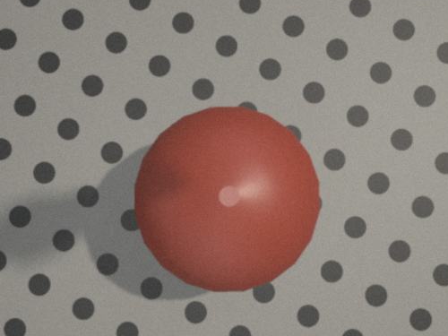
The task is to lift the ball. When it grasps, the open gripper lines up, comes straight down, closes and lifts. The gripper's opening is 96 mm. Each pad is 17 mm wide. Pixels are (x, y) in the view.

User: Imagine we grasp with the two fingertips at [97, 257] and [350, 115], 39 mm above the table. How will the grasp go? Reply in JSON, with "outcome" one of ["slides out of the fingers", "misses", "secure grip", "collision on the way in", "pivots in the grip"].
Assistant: {"outcome": "secure grip"}
